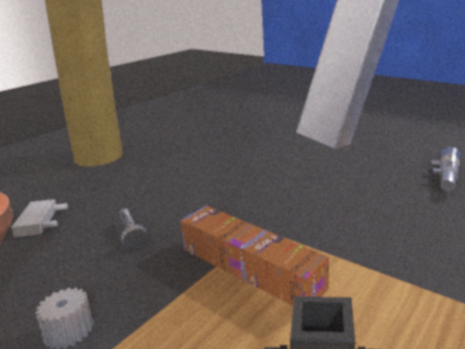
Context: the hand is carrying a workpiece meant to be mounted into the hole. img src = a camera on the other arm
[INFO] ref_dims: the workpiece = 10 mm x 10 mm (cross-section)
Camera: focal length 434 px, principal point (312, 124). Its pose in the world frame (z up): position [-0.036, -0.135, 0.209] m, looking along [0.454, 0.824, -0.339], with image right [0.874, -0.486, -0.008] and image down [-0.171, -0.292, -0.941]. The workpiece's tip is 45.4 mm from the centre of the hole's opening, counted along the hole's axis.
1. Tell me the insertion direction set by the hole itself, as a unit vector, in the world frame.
[-0.03, -0.04, -1.00]

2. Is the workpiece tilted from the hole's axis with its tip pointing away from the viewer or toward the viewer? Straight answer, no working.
toward

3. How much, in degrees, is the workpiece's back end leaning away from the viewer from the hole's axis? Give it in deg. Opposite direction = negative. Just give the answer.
6

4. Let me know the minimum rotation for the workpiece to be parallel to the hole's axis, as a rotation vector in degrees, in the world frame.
[-4, -18, 1]

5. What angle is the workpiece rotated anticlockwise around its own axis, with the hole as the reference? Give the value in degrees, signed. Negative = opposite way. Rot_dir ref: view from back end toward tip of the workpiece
-26
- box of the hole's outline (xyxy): [300, 301, 344, 332]
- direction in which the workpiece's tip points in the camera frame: [-0.30, 0.94, 0.19]
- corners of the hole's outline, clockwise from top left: (302, 301), (342, 302), (344, 332), (300, 331)
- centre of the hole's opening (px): (322, 316)

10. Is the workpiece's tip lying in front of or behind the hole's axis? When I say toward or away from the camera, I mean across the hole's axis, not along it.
behind

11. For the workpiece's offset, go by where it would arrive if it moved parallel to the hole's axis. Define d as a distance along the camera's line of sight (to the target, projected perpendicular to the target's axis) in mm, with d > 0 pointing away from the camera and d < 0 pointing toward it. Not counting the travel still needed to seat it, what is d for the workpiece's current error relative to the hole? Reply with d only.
3.9
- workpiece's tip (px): (323, 138)

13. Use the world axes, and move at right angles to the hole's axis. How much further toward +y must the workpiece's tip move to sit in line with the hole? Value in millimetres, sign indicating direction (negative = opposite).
-3.3
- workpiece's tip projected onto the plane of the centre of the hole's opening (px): (322, 305)

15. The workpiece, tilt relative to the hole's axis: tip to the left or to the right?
left
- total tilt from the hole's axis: 18°
